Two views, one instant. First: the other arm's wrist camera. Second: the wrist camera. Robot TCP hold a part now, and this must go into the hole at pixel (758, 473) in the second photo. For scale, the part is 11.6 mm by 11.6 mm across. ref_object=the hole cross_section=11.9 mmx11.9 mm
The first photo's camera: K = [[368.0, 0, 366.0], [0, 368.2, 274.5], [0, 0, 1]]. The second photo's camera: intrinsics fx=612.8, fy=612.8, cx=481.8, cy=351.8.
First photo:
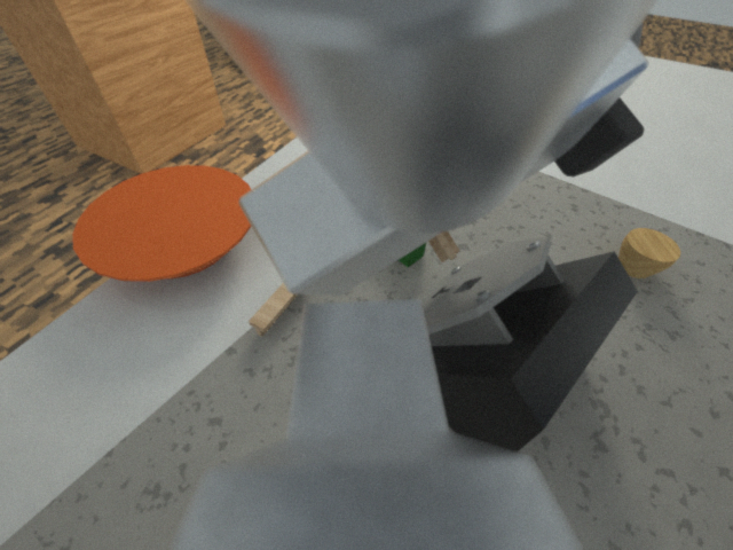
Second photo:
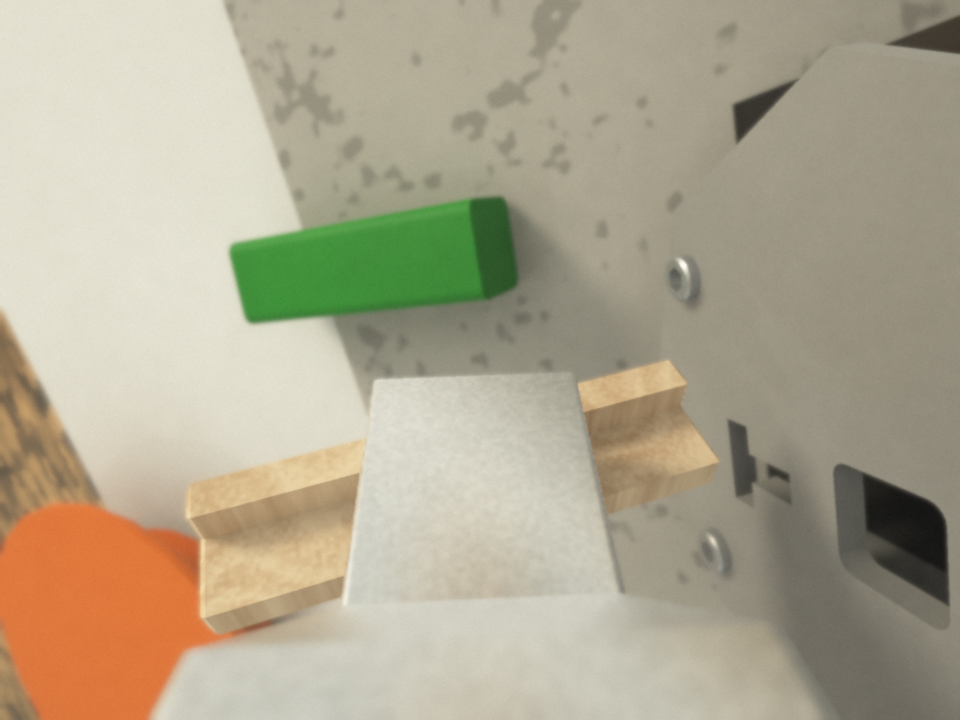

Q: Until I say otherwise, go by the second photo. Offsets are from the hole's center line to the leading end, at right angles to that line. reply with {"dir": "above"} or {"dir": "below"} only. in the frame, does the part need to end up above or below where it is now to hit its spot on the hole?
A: {"dir": "below"}
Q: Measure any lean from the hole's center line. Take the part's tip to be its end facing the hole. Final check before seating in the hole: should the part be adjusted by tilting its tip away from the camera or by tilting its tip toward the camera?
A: It should be adjusted by tilting its tip 1.7° toward the camera.
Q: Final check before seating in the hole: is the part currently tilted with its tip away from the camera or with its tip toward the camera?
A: It is tilted with its tip 1.7° away from the camera.
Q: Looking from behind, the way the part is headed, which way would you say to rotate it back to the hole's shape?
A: Counterclockwise.
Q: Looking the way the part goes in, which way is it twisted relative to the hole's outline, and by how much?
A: Clockwise, 34.2°
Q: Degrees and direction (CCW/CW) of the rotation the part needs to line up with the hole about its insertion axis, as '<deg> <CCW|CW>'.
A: 34.2 CCW
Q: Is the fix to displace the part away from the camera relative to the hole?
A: Yes
